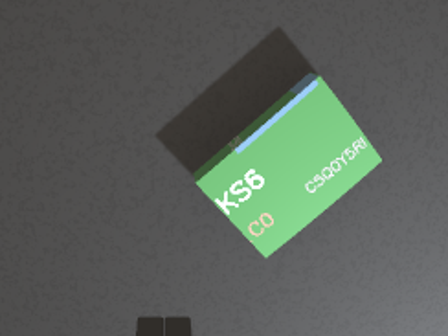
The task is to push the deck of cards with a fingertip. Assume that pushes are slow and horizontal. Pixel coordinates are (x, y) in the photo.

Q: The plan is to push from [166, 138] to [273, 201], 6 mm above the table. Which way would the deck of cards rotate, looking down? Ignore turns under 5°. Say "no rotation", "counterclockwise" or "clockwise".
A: counterclockwise
